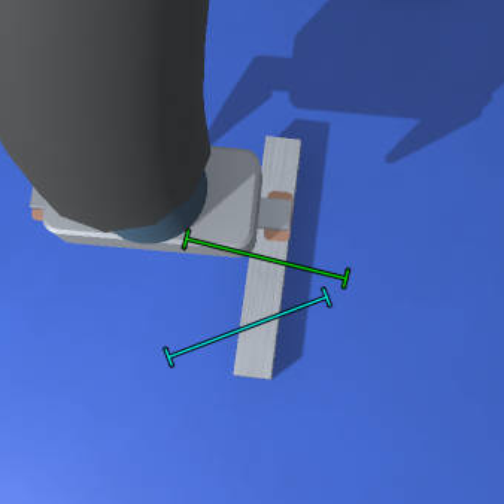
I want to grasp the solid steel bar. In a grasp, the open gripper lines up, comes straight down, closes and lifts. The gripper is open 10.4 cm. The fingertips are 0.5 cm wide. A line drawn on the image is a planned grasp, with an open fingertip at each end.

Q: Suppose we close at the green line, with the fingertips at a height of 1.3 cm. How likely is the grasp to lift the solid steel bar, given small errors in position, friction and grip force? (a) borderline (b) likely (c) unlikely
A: b
